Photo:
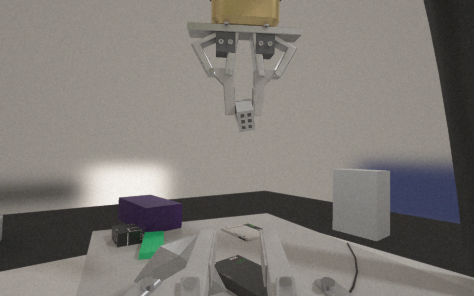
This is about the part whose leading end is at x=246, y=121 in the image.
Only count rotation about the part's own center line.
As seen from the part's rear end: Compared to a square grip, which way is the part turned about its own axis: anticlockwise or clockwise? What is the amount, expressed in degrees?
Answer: clockwise, 9 degrees
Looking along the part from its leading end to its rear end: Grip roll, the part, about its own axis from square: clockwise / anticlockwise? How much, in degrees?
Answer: anticlockwise, 9 degrees
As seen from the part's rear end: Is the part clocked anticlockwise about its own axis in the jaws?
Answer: no
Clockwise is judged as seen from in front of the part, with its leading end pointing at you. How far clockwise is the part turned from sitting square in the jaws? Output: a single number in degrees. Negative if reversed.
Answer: -9
